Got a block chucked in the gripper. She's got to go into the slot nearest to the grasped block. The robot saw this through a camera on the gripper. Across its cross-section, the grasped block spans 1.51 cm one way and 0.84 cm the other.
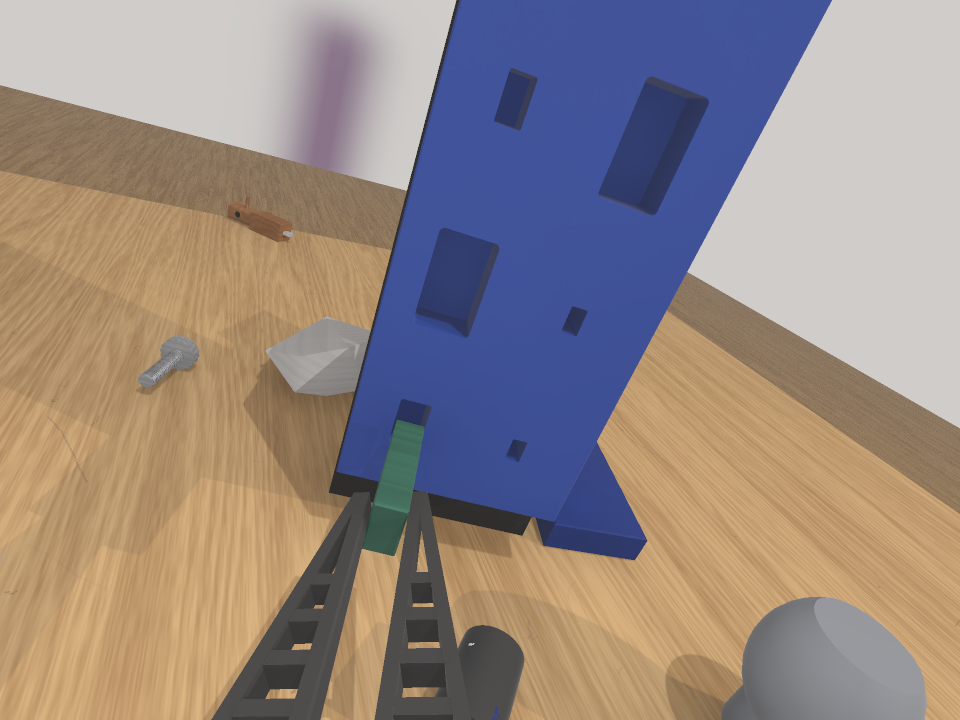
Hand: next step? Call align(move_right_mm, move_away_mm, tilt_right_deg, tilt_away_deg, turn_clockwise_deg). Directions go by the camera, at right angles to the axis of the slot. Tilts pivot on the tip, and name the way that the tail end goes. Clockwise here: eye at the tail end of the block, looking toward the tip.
align(0.7, -4.4, 3, 1, 1)
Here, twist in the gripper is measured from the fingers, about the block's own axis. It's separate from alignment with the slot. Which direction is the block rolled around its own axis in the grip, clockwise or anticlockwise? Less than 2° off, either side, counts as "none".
clockwise
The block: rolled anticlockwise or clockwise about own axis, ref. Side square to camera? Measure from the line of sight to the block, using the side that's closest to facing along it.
clockwise
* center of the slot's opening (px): (409, 424)
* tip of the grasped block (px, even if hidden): (404, 442)
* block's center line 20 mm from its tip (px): (394, 487)
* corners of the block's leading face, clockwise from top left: (398, 420), (423, 426), (411, 464), (387, 458)
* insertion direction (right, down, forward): [-0.02, -0.46, 0.89]
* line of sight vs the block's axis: 36°
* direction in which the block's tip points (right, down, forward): [0.03, -0.44, 0.90]
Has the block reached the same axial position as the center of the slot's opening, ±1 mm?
no
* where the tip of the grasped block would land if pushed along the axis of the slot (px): (405, 436)
